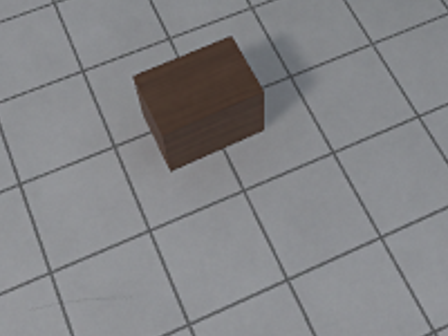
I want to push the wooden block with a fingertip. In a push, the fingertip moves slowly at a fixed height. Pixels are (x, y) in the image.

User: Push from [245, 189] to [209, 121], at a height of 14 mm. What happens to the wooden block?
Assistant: It slides along with almost no turn.

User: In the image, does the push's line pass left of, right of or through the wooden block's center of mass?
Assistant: Through it

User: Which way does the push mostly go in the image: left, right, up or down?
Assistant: up
